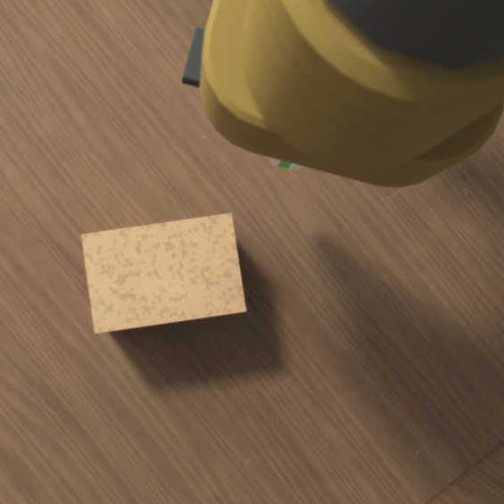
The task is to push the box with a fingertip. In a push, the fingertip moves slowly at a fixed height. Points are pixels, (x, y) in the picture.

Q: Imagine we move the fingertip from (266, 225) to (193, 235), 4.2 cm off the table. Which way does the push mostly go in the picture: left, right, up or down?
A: left

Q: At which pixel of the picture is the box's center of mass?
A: (164, 275)

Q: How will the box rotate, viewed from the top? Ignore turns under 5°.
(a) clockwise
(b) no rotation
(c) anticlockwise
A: c
